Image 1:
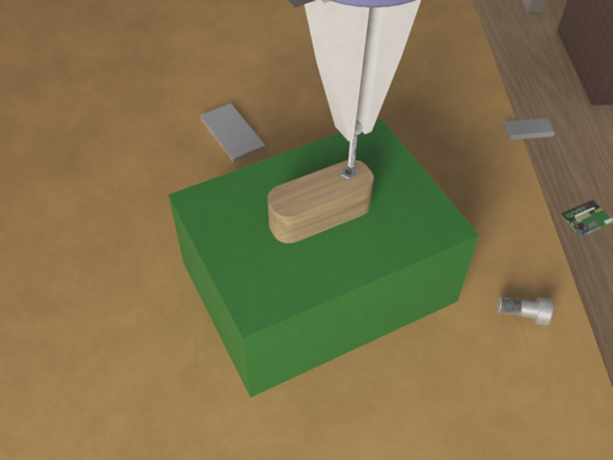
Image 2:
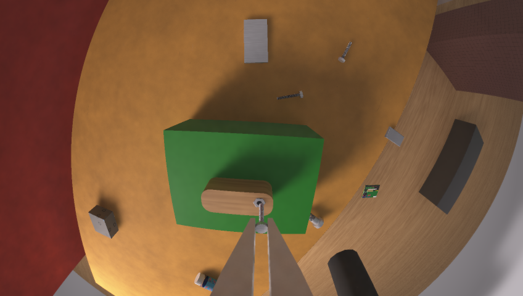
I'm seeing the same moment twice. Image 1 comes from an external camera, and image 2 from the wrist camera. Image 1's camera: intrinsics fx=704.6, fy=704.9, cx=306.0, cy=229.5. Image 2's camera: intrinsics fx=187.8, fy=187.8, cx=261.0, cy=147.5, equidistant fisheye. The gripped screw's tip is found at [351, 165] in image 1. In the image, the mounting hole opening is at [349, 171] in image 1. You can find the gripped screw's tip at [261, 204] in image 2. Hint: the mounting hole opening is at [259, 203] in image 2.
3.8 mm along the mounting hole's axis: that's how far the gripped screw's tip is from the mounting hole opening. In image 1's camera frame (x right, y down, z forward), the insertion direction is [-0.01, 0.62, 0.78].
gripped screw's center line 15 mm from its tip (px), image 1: [352, 147]
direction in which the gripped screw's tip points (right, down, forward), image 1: [-0.01, 0.62, 0.78]
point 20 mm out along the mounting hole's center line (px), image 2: [259, 216]
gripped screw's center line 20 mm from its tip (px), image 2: [261, 218]
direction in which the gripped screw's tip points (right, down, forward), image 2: [0.00, -0.29, 0.96]
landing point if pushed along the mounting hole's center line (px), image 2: [261, 202]
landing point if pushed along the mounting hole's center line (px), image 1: [350, 169]
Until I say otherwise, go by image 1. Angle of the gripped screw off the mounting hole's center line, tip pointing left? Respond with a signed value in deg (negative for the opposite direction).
0
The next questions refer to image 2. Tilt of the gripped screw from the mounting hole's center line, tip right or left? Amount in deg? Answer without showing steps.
0°
